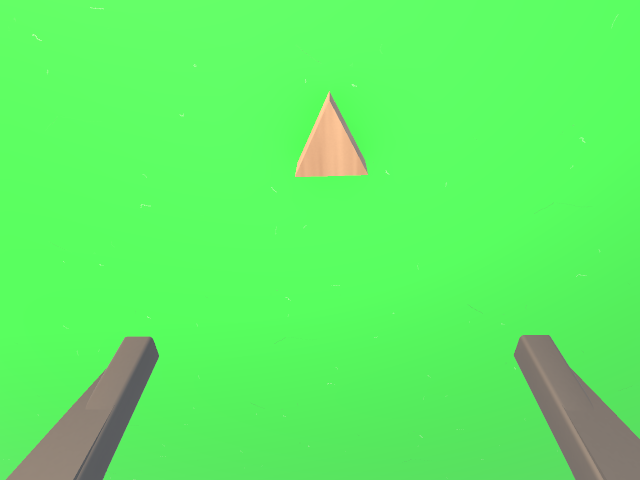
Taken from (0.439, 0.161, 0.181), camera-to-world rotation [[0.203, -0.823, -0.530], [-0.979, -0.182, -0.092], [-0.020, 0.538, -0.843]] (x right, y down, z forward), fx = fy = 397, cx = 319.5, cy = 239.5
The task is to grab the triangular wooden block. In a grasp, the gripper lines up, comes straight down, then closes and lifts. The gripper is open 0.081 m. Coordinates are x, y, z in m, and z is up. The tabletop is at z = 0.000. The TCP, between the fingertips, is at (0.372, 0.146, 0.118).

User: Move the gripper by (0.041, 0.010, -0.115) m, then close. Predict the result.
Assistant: The fingers miss it, and close on air.

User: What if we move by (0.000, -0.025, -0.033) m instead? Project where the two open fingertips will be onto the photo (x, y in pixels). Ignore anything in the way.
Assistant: (280, 276) and (550, 273)

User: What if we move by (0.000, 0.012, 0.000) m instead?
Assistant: (103, 338) and (465, 336)

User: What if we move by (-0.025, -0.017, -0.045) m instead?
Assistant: (251, 305) and (478, 303)

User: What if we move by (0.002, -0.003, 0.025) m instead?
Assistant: (120, 452) and (595, 455)

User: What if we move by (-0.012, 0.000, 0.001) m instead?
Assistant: (155, 382) and (495, 382)

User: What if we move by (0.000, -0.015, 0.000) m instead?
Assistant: (222, 356) and (577, 355)

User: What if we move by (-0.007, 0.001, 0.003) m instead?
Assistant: (149, 377) and (502, 377)
